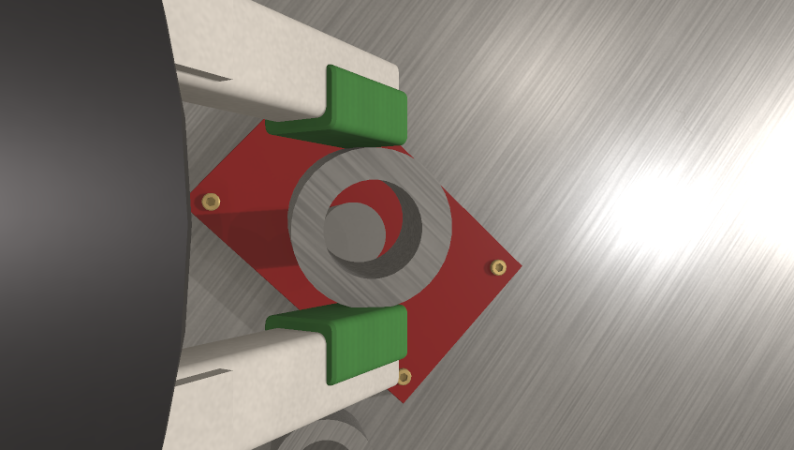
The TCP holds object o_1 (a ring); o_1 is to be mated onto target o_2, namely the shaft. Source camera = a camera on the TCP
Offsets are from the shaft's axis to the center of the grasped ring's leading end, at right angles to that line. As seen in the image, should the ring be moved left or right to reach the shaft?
Right
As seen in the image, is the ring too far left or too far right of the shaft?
Too far left
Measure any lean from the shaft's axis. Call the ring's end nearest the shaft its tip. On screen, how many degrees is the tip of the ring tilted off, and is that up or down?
7°, up
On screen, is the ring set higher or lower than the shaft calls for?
higher
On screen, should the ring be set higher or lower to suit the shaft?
lower
